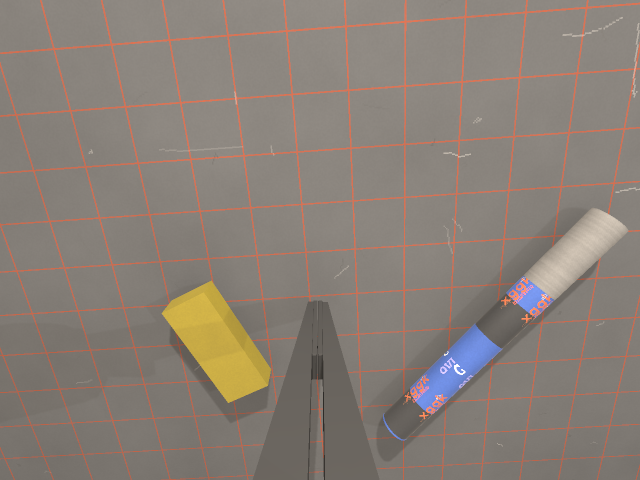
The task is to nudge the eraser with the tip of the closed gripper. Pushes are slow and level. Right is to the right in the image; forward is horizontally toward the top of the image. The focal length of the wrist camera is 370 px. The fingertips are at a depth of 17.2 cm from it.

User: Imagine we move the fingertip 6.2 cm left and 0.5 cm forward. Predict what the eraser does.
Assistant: It slides, and turns counterclockwise by about 30° (seen from above).

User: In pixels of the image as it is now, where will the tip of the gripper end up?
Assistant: (183, 301)

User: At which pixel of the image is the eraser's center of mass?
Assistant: (220, 343)
